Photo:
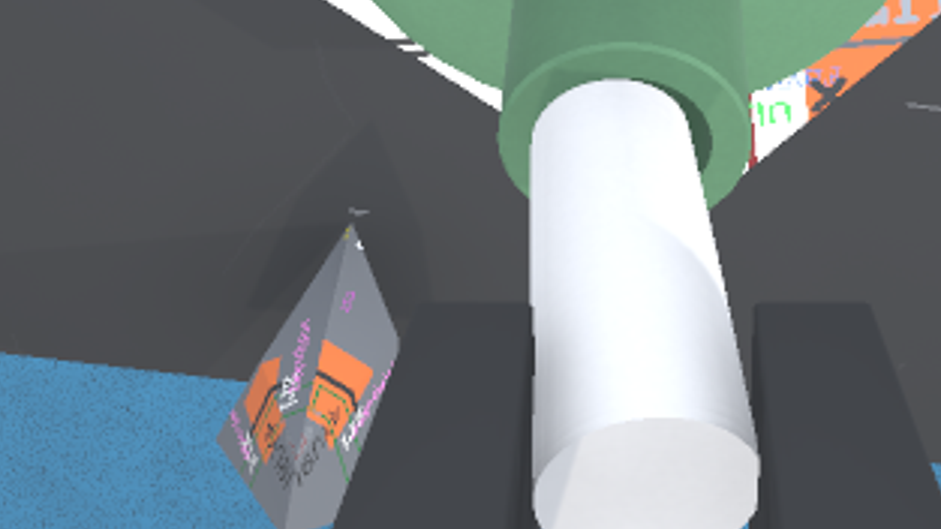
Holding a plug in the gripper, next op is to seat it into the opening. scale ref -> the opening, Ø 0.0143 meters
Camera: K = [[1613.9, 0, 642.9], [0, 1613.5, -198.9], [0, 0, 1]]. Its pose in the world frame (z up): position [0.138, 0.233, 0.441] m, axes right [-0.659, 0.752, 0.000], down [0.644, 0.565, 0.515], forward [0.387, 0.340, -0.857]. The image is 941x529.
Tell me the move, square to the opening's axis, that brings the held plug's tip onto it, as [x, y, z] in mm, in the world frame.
[0.1, 1.7, 0.0]
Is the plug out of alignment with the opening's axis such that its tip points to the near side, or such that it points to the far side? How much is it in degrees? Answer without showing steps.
far side, 0.1 deg
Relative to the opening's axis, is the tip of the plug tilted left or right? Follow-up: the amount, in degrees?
left, 5.4 deg
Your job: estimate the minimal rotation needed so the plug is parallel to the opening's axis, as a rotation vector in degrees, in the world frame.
[4, 4, 0]
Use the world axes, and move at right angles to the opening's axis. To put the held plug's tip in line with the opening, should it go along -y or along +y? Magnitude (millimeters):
+y, 1.7 mm
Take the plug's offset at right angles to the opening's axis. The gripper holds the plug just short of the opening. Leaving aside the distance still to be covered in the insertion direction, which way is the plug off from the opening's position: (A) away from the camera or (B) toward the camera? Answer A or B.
B
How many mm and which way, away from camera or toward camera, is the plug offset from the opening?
1.2 mm toward the camera.
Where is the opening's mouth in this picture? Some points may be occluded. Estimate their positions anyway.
(625,144)
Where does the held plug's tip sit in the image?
(610,140)
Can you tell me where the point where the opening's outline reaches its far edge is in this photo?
(623,207)
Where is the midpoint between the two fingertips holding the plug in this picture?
(643,419)
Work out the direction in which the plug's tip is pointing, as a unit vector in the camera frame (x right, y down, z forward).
[-0.09, -0.51, 0.85]
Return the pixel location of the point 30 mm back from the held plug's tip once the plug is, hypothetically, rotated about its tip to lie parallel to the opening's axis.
(602,459)
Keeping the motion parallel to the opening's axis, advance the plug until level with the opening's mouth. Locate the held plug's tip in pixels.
(610,133)
